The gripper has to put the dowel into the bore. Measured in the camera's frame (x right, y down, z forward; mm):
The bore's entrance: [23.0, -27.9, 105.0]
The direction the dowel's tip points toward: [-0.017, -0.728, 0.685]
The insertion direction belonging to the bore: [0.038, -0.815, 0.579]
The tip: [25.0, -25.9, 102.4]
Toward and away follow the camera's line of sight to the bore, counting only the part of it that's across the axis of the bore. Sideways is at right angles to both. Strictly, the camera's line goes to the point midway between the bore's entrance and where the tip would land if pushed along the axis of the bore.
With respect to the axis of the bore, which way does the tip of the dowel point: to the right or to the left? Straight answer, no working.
left
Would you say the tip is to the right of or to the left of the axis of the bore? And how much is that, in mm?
2 mm right
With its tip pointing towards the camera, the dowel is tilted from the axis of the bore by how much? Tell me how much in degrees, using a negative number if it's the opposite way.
-7
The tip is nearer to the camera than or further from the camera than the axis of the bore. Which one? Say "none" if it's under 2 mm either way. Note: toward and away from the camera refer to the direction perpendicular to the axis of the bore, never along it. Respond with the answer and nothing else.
none
